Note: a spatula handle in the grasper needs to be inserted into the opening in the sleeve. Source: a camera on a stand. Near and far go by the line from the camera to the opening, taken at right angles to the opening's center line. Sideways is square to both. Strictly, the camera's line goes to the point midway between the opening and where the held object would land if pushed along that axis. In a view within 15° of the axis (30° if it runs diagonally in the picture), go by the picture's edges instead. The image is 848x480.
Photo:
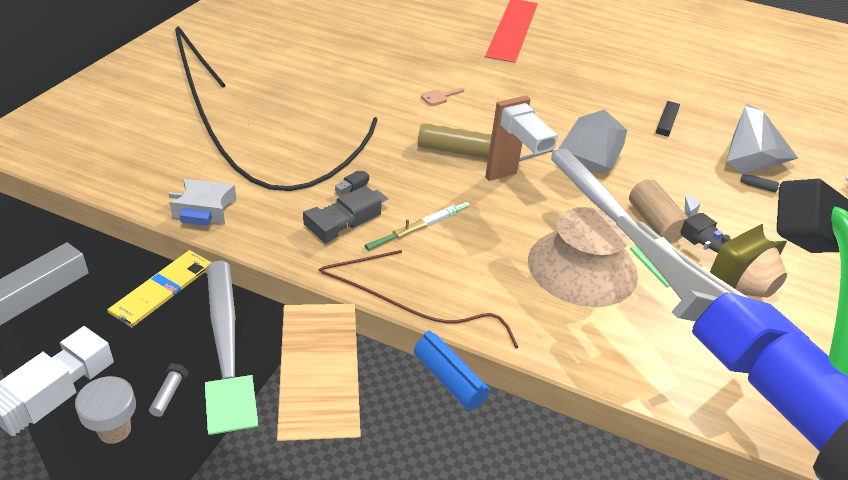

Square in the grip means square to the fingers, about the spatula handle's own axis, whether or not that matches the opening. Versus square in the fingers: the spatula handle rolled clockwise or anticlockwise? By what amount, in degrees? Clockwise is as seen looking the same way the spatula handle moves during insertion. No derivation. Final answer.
anticlockwise, 29°
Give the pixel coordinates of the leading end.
(557, 152)
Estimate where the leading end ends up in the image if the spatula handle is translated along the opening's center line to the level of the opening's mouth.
(546, 142)
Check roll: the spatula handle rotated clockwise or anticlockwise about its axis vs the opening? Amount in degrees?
clockwise, 2°
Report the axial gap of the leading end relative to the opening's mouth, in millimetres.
14 mm
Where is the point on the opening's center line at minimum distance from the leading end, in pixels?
(556, 154)
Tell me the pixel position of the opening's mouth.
(546, 144)
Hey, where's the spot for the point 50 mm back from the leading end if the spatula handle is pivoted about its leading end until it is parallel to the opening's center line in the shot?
(595, 188)
